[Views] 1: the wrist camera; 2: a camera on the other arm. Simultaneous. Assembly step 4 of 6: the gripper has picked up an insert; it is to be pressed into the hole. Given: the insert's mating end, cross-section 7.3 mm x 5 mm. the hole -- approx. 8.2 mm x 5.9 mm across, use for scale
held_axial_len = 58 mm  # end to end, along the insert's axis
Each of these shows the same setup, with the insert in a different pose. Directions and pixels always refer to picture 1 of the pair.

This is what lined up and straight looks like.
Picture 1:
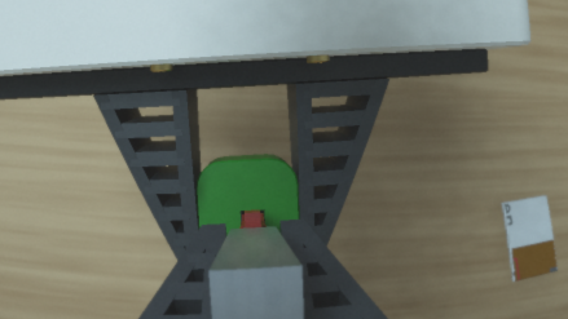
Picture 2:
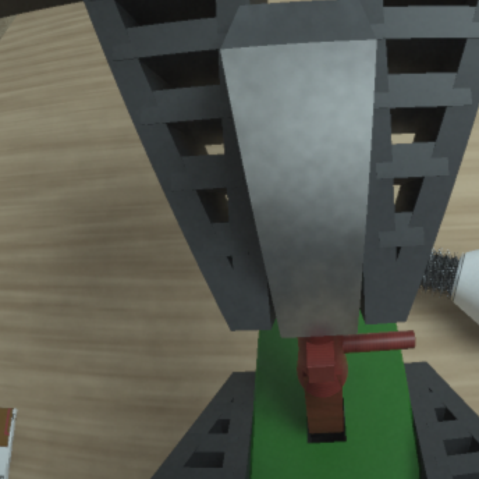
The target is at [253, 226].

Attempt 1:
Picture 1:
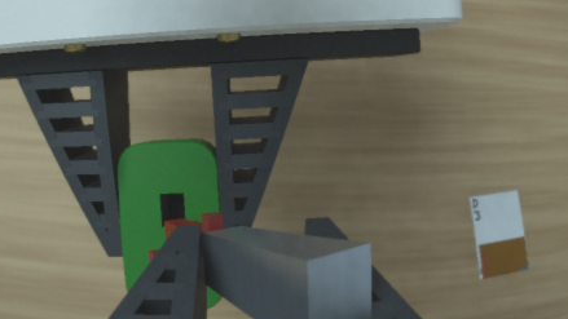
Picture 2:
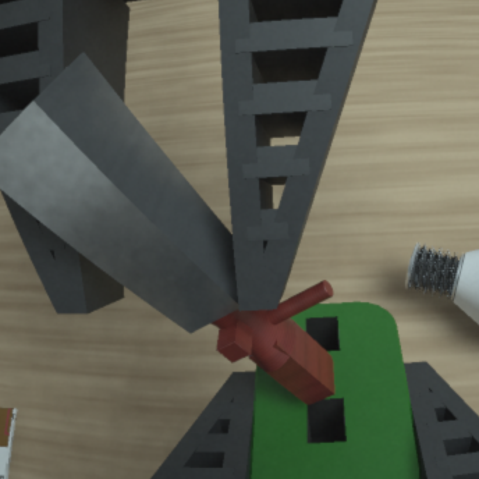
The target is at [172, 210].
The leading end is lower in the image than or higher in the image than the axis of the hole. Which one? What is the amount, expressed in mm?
Lower, 5 mm
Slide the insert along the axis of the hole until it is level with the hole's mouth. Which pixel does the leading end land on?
[175, 231]
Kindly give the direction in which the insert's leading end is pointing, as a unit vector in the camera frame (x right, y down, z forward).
[-0.50, 0.10, 0.86]

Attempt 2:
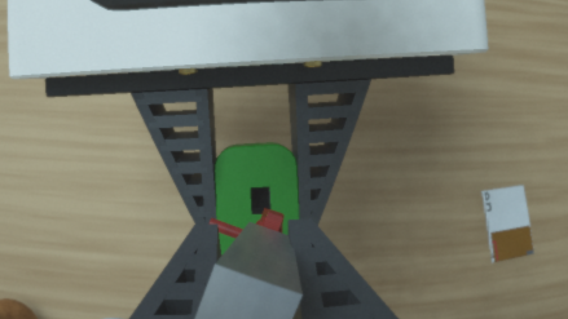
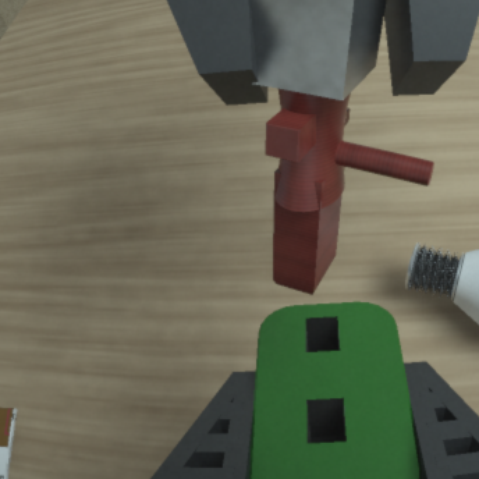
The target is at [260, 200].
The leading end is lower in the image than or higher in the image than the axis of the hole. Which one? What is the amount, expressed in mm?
Lower, 1 mm
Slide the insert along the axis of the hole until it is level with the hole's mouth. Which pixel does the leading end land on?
[265, 204]
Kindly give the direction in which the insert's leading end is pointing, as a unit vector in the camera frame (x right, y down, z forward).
[0.13, 0.05, 0.99]

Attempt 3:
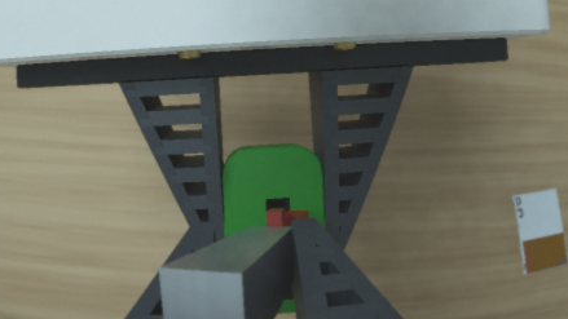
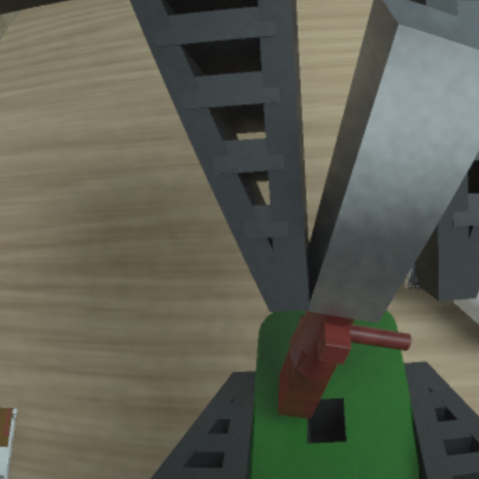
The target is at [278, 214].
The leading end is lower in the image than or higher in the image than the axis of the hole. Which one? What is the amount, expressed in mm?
Lower, 2 mm
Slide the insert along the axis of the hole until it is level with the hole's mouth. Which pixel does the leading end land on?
[298, 222]
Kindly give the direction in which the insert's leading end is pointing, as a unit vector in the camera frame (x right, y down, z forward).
[0.34, 0.05, 0.94]

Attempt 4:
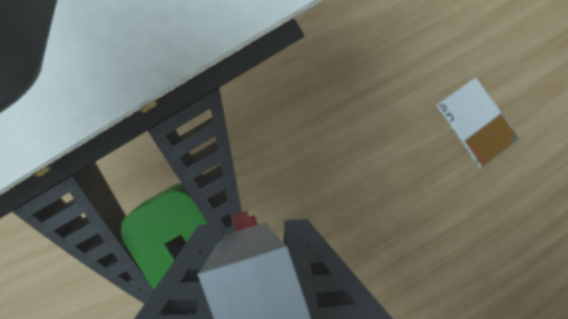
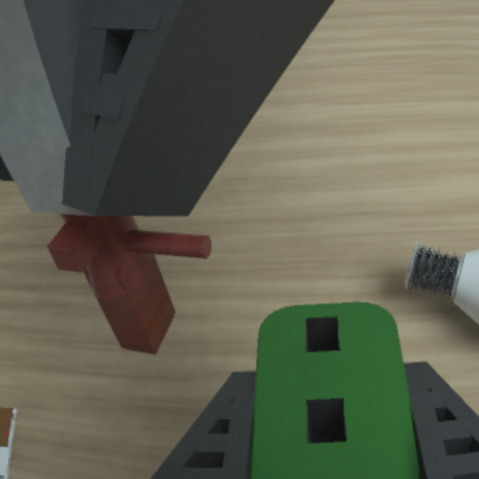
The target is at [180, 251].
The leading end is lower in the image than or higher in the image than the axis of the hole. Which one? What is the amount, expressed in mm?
Higher, 11 mm
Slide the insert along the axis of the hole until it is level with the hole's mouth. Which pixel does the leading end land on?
[248, 214]
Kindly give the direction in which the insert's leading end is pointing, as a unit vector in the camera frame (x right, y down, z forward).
[0.01, 0.12, 0.99]
